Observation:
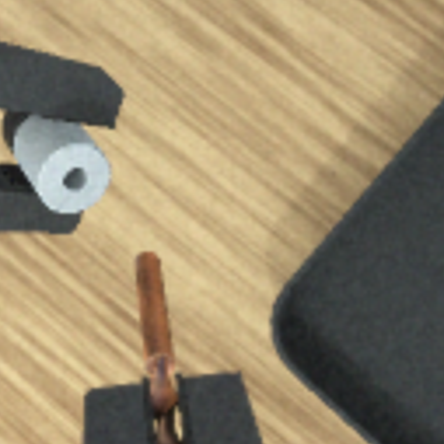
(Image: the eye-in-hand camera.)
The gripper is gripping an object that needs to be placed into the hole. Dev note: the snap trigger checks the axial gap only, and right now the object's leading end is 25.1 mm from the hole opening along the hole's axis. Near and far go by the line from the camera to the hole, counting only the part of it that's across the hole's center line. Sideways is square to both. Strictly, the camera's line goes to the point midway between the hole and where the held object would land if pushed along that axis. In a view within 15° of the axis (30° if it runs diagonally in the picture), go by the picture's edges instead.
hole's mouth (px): [75, 179]
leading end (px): [147, 261]
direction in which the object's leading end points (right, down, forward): [-0.06, -0.34, 0.94]
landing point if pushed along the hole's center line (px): [92, 187]
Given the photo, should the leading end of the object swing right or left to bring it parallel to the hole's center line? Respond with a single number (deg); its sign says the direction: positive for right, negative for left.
-15
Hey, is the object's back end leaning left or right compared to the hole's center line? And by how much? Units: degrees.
15 degrees left
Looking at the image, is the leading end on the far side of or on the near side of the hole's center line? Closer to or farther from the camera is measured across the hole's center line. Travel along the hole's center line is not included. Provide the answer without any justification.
far side
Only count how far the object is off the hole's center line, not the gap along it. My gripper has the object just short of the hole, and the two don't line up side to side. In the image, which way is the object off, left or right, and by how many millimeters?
Right, 1.4 mm
